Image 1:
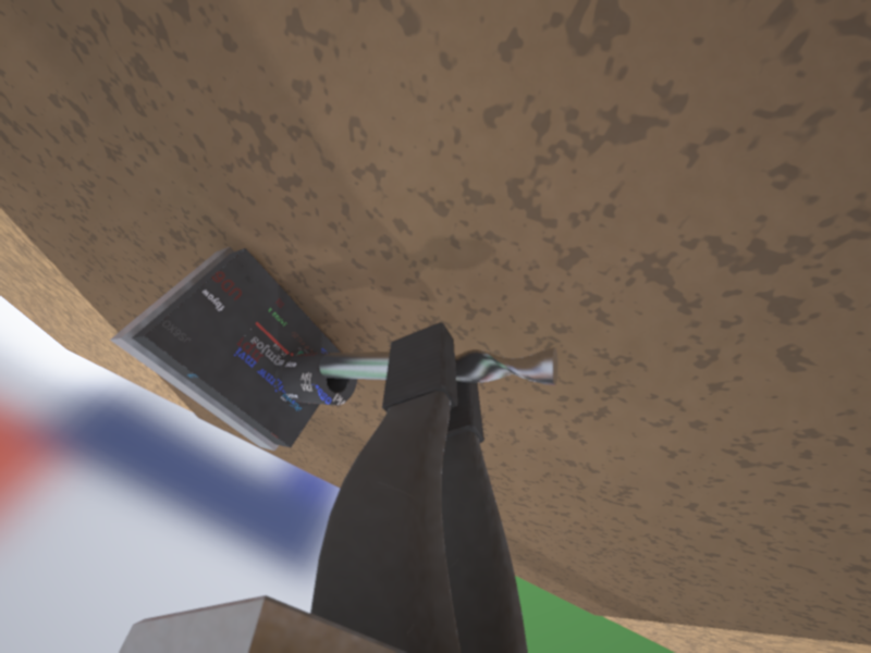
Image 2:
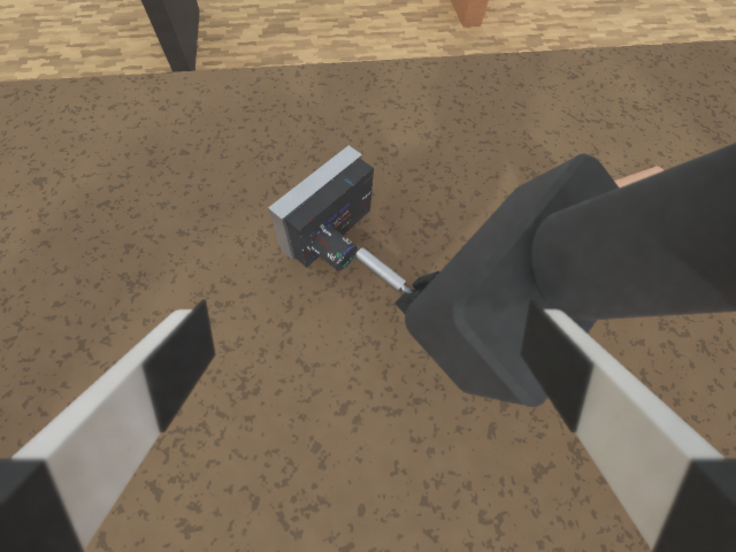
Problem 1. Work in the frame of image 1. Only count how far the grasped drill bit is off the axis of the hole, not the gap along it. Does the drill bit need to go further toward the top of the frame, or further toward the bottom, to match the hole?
Further toward the bottom

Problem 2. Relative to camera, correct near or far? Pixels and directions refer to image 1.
Far
